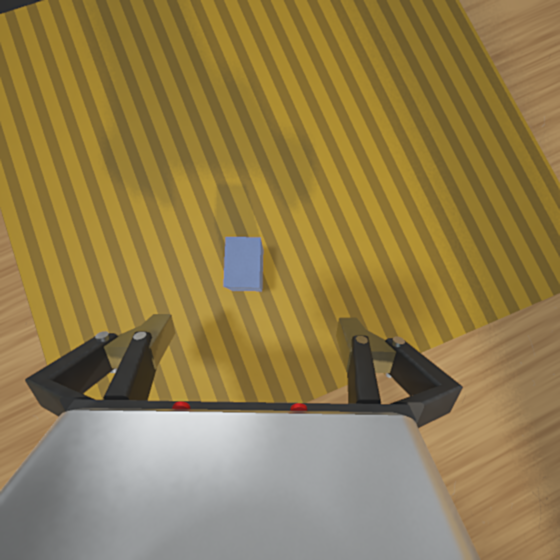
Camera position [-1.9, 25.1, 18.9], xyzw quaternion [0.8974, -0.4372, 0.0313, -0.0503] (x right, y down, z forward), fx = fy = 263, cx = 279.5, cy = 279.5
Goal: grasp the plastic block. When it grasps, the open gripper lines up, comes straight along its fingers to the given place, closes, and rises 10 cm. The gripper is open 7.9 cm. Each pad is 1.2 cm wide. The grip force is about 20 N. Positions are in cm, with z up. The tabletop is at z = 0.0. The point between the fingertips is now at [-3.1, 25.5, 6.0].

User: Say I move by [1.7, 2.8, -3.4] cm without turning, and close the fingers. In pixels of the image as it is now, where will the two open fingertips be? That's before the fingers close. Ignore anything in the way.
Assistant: [178, 272] and [305, 274]

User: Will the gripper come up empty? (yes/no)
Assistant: no

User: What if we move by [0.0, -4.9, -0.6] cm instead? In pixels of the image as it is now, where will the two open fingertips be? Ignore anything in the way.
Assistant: [253, 385] and [413, 387]
